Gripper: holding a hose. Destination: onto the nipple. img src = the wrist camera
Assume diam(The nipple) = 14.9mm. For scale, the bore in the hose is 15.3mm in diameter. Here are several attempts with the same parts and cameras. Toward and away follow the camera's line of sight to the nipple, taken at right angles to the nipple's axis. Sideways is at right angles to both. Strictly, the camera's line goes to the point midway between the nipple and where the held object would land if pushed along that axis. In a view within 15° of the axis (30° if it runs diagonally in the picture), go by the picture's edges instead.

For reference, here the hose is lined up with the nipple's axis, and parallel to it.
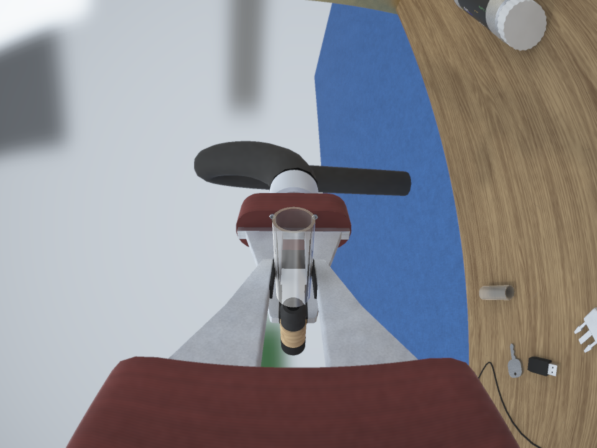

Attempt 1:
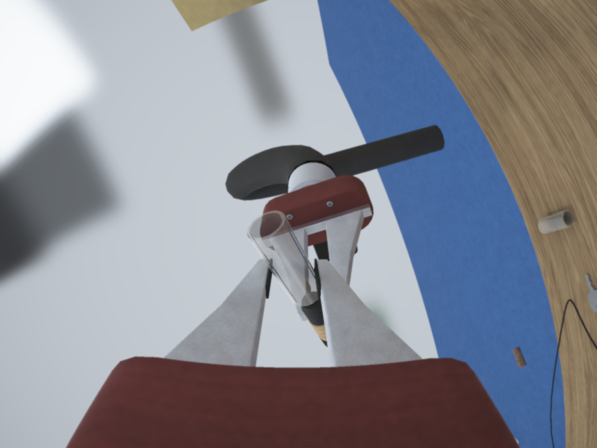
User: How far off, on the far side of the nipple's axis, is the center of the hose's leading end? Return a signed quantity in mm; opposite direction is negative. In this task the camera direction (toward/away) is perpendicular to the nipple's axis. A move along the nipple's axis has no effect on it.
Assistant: -0.2
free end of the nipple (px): [311, 300]
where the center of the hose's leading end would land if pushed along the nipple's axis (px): [311, 300]
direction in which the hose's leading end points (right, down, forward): [0.37, 0.72, 0.59]

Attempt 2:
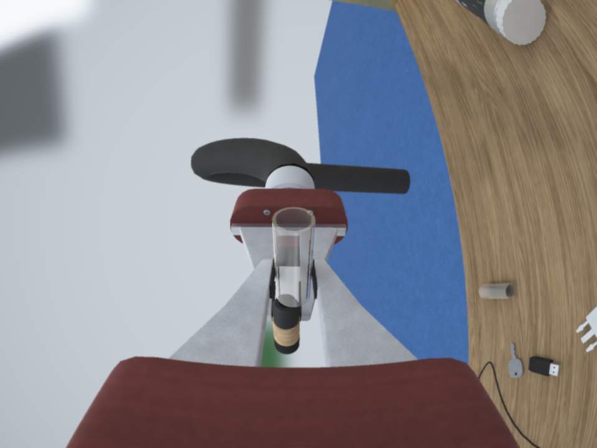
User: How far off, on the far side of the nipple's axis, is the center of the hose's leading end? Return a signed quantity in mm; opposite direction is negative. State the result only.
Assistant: 1.9
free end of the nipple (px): [285, 302]
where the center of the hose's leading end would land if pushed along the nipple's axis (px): [293, 299]
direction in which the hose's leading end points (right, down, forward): [-0.02, 0.79, 0.61]

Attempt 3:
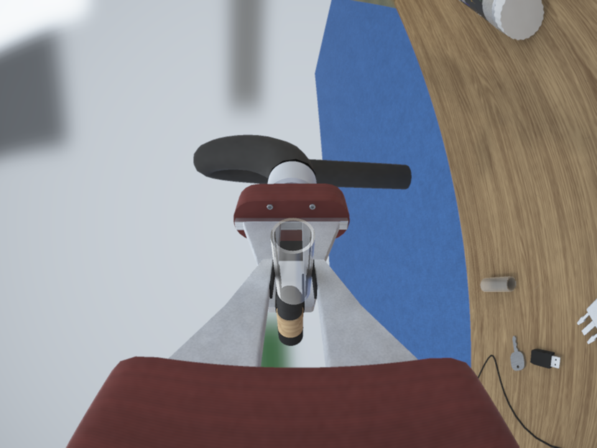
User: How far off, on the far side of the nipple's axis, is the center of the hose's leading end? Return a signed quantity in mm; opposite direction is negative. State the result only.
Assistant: 0.2
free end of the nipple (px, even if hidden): [289, 293]
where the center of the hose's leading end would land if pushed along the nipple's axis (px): [293, 293]
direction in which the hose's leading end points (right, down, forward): [-0.01, 0.63, 0.78]

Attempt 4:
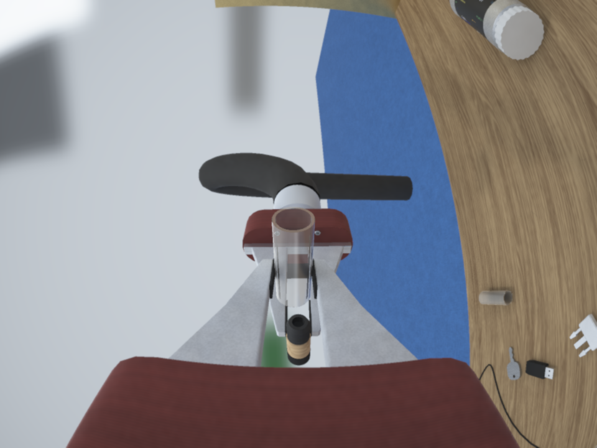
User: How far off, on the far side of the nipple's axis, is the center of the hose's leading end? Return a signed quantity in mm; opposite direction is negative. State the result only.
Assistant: -0.7
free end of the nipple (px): [298, 321]
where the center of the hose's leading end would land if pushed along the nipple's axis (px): [294, 322]
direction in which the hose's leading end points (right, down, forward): [-0.01, 0.79, 0.61]

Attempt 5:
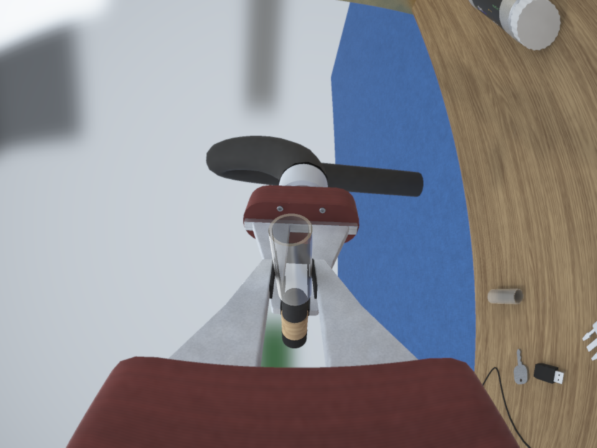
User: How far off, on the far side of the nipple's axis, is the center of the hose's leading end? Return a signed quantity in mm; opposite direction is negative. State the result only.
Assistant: 0.0
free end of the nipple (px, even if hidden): [294, 296]
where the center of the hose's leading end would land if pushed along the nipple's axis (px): [294, 296]
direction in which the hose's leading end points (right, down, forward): [0.03, 0.69, 0.72]

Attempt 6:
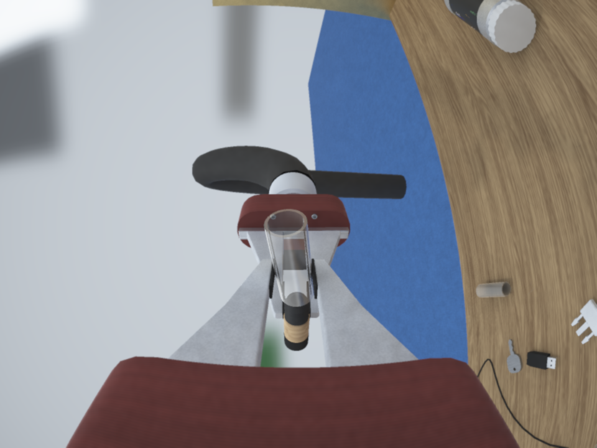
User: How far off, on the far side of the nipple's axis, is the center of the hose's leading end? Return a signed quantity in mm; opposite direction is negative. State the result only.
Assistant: -4.6
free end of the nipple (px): [297, 299]
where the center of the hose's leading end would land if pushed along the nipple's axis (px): [296, 305]
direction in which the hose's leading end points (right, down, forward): [0.09, 0.76, 0.65]

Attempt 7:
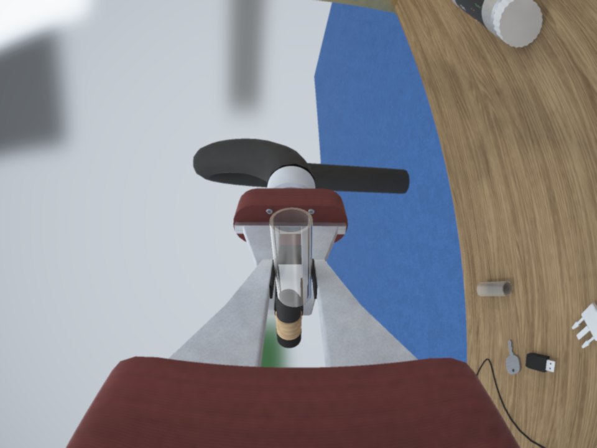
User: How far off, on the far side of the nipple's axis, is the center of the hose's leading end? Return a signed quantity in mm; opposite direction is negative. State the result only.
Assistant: -4.3
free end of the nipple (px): [288, 297]
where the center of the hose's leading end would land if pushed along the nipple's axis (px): [294, 303]
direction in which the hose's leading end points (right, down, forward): [0.02, 0.78, 0.62]
